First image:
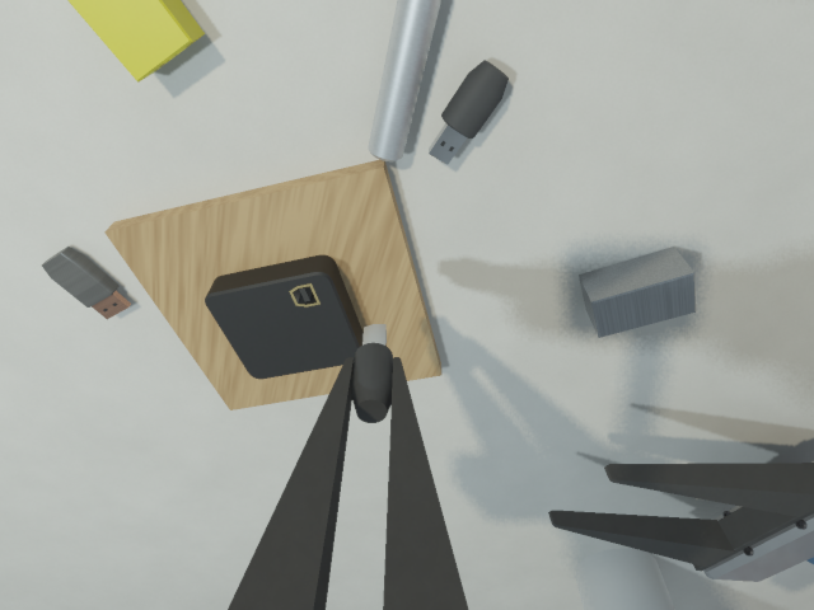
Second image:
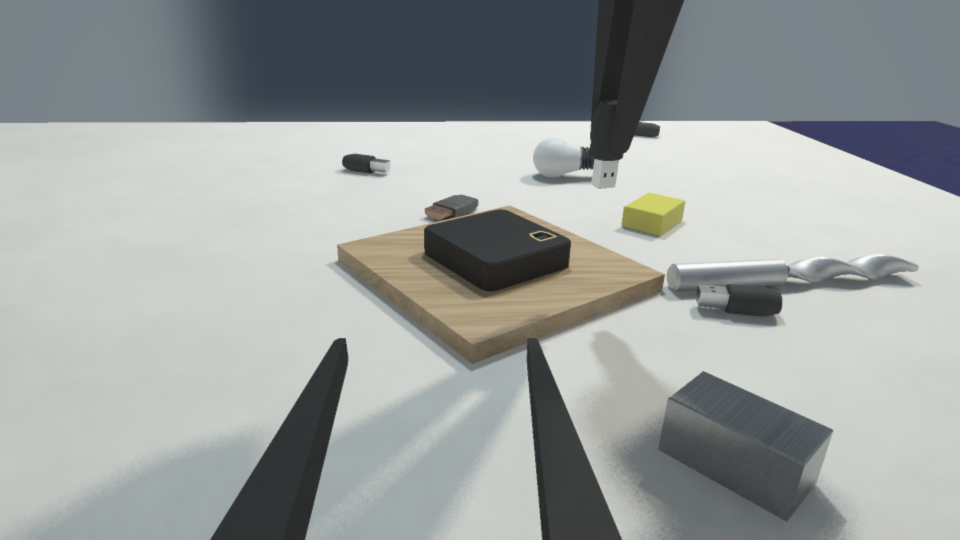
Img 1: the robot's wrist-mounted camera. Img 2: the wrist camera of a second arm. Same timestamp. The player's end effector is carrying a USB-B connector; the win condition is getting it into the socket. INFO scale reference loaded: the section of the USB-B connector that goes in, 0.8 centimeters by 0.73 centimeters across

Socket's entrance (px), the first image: [304, 296]
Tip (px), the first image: [375, 333]
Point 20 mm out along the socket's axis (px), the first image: [295, 329]
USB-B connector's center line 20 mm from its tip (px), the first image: [373, 376]
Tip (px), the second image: [601, 185]
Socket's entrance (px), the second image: [541, 235]
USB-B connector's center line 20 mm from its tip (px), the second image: [608, 137]
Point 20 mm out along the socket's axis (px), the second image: [544, 194]
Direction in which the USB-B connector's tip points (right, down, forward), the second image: [-0.05, 0.90, 0.43]
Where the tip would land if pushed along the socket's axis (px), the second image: [593, 257]
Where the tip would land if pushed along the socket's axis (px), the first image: [379, 277]

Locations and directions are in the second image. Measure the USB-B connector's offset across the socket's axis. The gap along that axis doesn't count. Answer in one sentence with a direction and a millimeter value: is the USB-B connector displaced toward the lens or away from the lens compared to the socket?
It is displaced 20.5 mm toward the lens.

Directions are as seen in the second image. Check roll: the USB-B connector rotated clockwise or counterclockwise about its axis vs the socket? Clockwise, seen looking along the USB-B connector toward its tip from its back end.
Clockwise

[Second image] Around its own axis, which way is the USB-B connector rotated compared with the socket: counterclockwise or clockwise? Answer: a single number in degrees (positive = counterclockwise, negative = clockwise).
-14

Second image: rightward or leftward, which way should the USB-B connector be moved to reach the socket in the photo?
leftward

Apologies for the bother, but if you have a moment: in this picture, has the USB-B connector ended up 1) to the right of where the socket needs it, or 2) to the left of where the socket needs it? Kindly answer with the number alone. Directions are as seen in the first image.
1
